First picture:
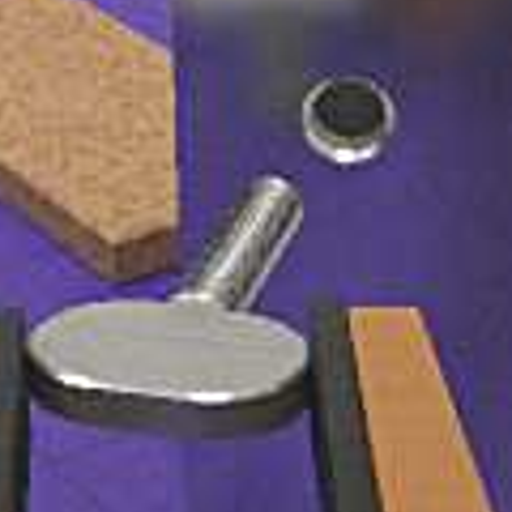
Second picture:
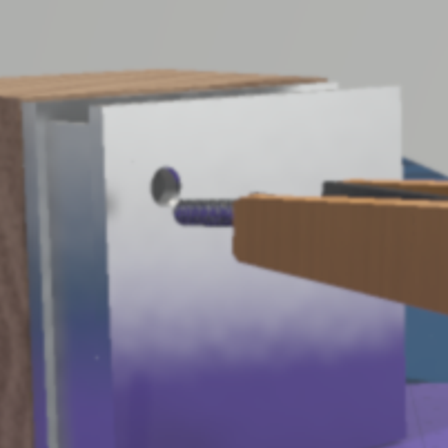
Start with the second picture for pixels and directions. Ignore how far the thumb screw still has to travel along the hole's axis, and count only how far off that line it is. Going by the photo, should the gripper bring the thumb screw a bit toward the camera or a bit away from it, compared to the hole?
A bit away from the camera, 5 mm.
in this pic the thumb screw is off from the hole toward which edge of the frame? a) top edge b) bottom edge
b
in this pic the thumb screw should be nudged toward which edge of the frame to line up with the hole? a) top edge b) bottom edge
a
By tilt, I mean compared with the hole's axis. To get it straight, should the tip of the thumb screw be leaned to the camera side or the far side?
Lean it 9° to the camera side.
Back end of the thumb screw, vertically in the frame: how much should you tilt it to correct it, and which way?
3°, down
